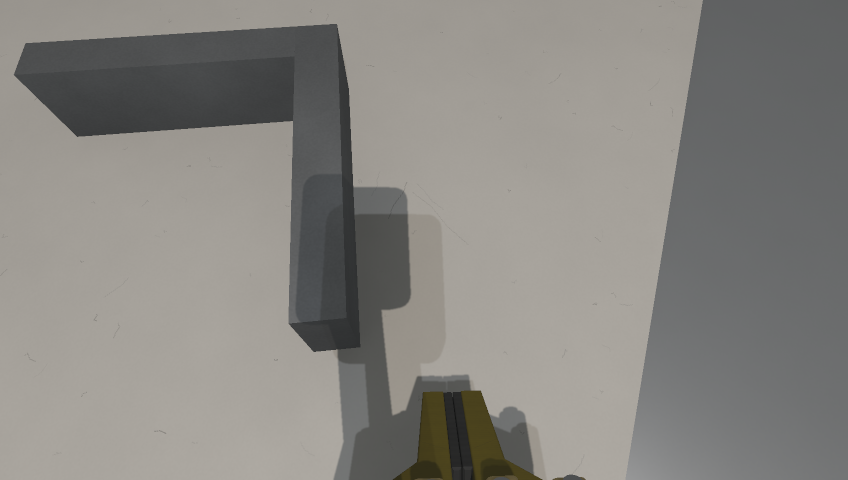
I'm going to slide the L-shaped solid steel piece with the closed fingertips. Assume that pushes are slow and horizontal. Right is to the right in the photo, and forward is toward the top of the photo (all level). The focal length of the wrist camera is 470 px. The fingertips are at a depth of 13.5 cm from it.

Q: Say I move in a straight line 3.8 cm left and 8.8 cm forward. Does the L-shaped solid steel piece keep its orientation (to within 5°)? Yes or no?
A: Yes

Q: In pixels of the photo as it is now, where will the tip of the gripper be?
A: [342, 157]
